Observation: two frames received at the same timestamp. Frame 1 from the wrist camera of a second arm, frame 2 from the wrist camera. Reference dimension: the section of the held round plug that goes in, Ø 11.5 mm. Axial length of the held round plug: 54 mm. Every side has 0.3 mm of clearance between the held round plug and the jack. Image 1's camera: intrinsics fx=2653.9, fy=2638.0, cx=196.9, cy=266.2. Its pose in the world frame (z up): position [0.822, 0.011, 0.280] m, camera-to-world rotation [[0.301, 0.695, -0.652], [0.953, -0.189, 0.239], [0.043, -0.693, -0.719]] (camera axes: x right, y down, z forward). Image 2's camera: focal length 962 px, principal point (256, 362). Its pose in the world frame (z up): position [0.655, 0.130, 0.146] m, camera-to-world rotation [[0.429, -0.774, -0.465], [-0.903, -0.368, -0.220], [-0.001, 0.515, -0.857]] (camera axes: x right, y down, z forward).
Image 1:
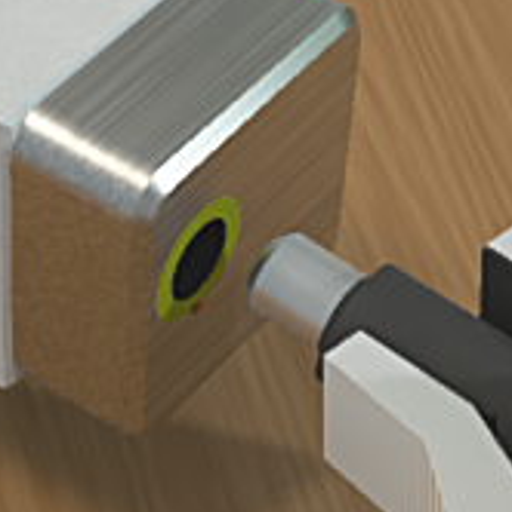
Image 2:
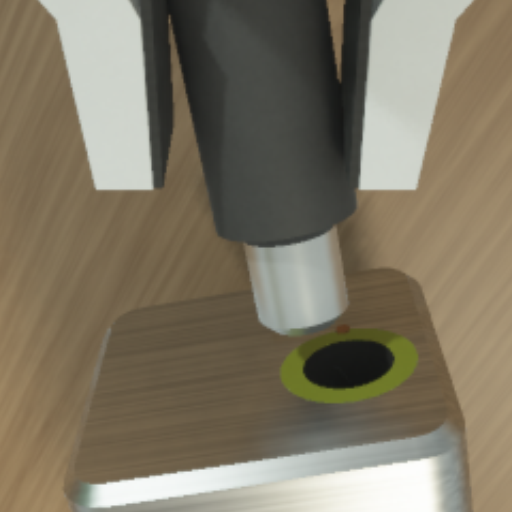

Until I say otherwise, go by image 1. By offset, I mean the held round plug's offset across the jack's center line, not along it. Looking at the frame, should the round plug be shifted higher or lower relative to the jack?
Lower

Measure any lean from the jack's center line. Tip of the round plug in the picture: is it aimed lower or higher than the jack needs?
higher

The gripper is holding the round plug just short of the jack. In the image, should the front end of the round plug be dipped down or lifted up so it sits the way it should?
down

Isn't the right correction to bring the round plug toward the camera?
Yes

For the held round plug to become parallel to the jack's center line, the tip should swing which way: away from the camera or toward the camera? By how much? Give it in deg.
Away, 5 deg

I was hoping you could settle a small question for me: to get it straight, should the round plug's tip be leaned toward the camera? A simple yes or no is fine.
No

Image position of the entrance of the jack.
(198, 259)

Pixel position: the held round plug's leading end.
(265, 264)

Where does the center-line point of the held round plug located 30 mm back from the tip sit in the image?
(461, 390)

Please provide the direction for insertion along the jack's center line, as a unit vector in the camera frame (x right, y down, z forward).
[-0.80, -0.45, 0.39]

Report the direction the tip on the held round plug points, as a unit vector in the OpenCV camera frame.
[-0.80, -0.52, 0.31]

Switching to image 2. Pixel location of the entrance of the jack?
(348, 363)

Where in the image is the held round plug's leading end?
(305, 322)

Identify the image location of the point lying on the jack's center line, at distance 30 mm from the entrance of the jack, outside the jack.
(312, 142)

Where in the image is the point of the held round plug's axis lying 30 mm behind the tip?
(261, 82)

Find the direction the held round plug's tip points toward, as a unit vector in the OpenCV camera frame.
[0.19, 0.89, 0.41]

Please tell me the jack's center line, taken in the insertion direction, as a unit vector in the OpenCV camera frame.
[0.18, 0.84, 0.51]

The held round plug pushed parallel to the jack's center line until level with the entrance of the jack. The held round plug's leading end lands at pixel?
(314, 369)

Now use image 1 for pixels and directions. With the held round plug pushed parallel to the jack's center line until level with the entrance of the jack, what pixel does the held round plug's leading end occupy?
(219, 239)
